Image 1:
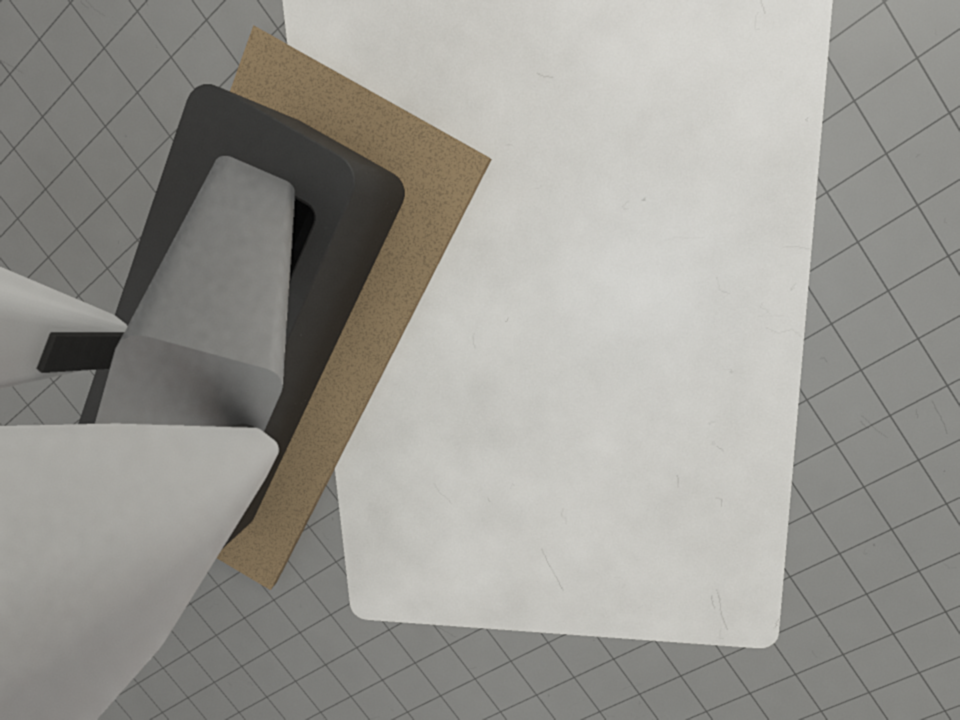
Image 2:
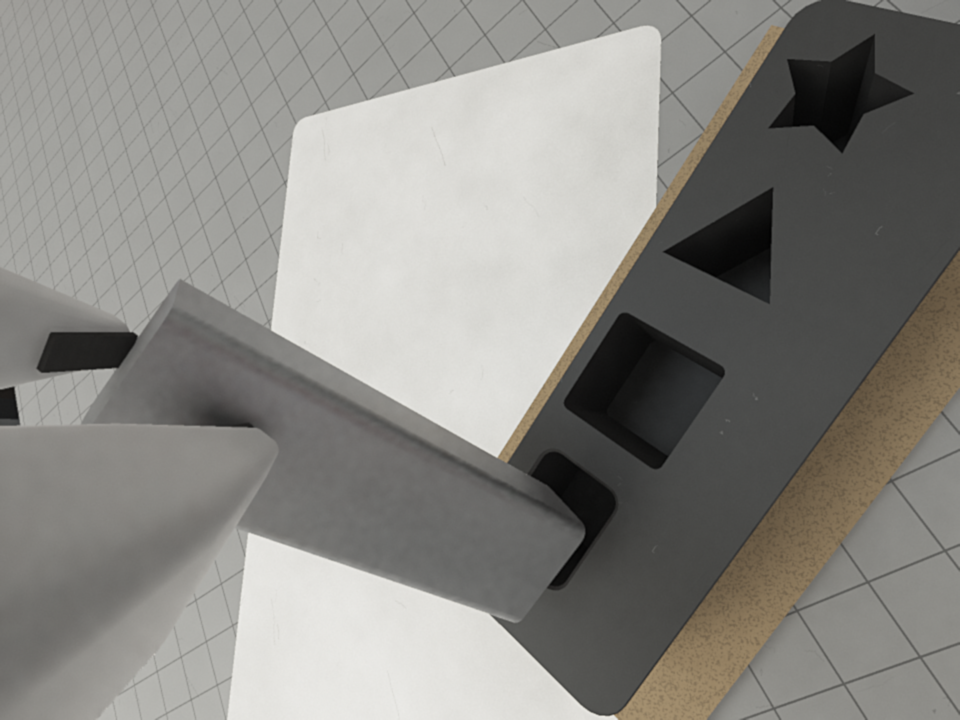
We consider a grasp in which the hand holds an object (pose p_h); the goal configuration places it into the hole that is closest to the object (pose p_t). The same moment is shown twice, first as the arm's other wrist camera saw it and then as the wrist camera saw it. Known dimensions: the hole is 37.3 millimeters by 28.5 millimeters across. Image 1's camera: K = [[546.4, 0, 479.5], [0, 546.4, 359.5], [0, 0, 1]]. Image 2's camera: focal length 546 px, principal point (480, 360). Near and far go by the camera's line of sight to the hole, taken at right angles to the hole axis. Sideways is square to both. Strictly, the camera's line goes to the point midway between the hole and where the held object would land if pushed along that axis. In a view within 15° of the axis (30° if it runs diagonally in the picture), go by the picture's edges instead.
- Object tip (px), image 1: (243, 215)
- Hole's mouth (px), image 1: (266, 237)
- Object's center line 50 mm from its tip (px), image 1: (226, 275)
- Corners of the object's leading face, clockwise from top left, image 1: (218, 151), (297, 185), (265, 271), (189, 244)
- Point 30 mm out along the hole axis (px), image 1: (217, 238)
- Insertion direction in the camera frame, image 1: [0.16, -0.22, 0.96]
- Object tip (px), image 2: (529, 549)
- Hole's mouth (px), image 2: (553, 518)
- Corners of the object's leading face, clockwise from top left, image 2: (542, 480), (589, 530), (515, 628), (477, 566)
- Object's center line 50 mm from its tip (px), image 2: (400, 491)
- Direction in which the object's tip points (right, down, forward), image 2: [0.70, 0.48, 0.53]
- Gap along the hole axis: 15.7 mm
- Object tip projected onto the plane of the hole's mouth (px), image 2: (547, 541)
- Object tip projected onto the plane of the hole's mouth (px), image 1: (267, 216)
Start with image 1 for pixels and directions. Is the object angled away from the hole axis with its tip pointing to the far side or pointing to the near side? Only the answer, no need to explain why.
Far side
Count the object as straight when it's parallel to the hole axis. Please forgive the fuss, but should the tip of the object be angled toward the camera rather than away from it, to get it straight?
Yes
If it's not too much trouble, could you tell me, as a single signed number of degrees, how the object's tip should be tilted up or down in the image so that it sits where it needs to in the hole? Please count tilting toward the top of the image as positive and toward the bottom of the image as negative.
-20°
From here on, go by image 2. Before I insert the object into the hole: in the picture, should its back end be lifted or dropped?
Dropped
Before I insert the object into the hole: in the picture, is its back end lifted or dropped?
Lifted
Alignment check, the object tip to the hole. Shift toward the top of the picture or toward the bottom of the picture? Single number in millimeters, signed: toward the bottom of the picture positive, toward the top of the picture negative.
-6.2
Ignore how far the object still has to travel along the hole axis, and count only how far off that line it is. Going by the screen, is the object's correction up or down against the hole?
The correction is up on the screen.
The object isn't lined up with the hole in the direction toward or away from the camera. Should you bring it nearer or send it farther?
Nearer
